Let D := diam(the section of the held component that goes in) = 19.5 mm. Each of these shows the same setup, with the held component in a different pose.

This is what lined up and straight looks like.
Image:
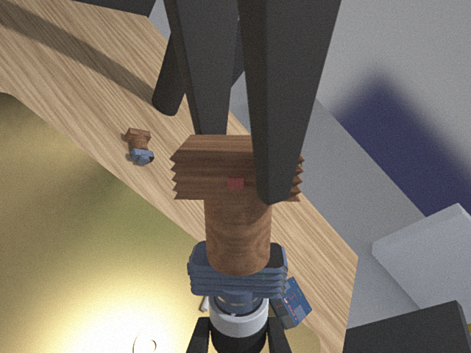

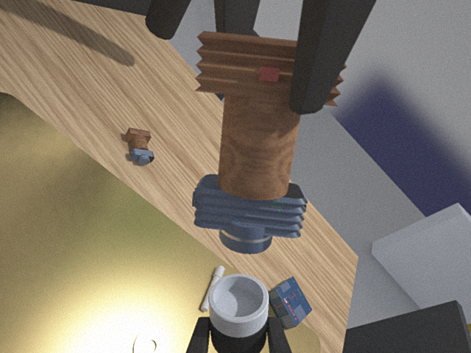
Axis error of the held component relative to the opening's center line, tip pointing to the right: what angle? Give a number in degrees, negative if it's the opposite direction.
-6
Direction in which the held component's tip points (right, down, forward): [-0.10, 0.94, 0.33]

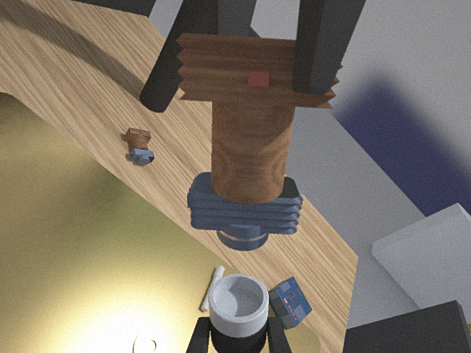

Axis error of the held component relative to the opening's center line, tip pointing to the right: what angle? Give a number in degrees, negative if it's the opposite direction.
-4
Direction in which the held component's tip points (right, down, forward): [-0.05, 0.88, 0.46]

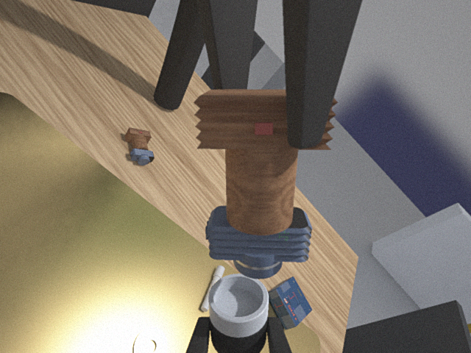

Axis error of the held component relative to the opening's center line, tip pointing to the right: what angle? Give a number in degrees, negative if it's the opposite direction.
0
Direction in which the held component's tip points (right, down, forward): [0.01, 0.92, 0.39]

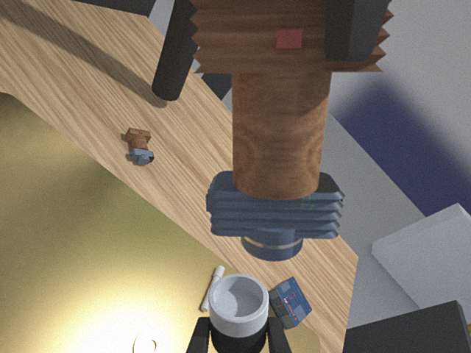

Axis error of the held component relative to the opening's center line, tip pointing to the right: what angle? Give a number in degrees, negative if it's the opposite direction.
0
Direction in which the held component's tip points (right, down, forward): [0.01, 0.92, 0.39]

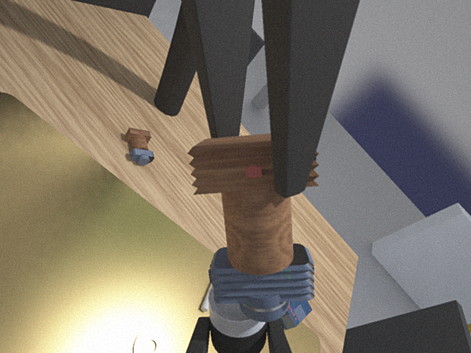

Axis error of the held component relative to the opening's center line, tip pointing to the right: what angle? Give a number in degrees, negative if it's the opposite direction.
5
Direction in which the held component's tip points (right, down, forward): [0.09, 0.97, 0.25]

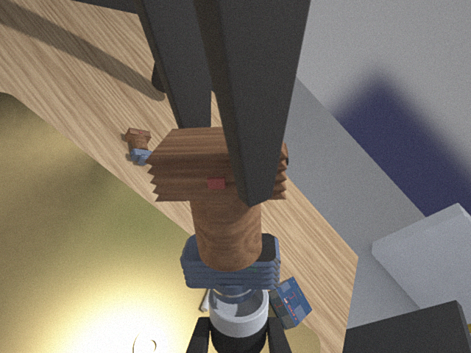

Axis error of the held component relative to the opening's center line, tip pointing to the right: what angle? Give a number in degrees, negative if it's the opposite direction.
3
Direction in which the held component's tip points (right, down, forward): [0.07, 0.87, 0.48]

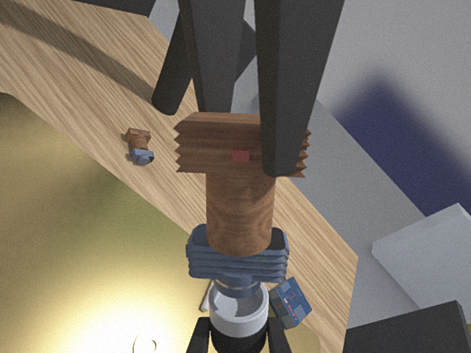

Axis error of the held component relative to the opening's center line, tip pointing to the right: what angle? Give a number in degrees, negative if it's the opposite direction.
-2
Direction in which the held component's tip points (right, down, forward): [-0.03, 0.93, 0.37]
